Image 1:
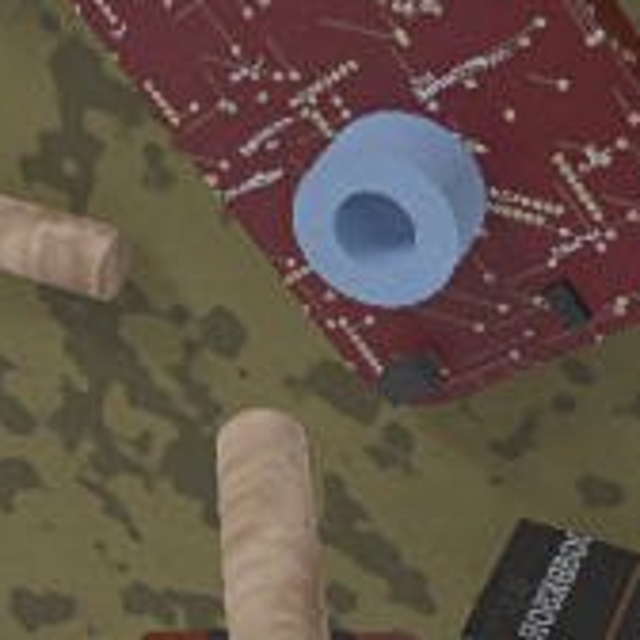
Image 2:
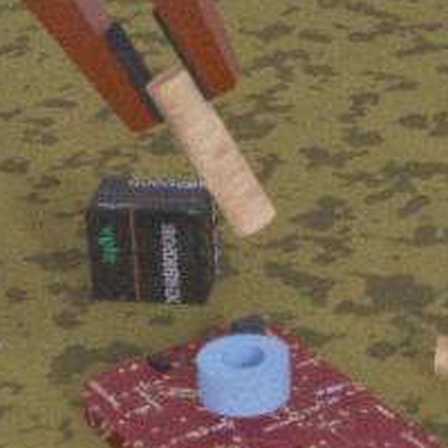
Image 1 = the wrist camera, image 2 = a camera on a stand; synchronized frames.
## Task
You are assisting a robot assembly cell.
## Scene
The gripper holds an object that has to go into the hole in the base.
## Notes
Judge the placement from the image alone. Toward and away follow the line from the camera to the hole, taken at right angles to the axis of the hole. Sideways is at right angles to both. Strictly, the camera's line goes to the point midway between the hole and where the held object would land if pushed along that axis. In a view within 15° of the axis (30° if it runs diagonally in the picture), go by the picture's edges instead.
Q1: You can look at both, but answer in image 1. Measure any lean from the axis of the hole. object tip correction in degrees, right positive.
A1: 24
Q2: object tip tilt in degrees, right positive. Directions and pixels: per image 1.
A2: -24
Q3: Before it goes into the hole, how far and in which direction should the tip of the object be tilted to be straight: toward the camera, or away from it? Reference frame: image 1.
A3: 14° toward the camera
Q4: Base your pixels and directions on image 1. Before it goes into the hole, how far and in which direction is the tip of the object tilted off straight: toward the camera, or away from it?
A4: 14° away from the camera
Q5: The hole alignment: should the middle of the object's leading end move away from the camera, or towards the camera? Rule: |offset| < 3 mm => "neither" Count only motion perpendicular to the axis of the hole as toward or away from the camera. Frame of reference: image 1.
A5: towards
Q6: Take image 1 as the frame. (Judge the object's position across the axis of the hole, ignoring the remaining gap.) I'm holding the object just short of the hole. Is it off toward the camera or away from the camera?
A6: It's off away from the camera.
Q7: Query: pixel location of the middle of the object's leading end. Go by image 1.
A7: (260, 444)
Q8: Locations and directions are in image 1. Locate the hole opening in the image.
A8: (374, 230)
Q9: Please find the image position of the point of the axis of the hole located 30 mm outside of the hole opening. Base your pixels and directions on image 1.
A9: (262, 384)
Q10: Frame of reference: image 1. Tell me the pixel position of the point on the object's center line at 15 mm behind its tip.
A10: (269, 539)
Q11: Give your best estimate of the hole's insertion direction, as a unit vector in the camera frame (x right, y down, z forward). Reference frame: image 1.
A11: [0.47, -0.63, 0.61]
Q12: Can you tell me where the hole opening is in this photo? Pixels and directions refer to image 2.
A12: (243, 357)
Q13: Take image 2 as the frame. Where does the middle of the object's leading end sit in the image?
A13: (255, 222)
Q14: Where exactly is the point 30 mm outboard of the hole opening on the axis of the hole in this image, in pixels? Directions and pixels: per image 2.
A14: (236, 229)
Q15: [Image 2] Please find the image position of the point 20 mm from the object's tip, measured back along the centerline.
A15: (207, 143)
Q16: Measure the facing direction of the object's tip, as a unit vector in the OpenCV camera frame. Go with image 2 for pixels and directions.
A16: [0.52, 0.76, 0.40]
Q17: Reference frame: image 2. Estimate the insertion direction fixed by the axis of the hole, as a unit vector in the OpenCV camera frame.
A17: [0.07, 0.84, 0.55]
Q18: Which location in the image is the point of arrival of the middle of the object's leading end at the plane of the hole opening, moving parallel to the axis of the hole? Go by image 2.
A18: (260, 330)
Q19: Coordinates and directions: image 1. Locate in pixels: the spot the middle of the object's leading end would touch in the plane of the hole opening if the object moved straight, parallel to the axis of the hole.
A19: (352, 313)
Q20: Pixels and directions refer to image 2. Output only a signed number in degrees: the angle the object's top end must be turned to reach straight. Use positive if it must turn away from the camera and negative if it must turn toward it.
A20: -5
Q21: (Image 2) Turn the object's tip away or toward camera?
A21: away
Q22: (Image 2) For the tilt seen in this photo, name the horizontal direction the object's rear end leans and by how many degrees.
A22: Left, 27°
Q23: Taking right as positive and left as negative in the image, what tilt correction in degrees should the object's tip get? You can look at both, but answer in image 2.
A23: -27°
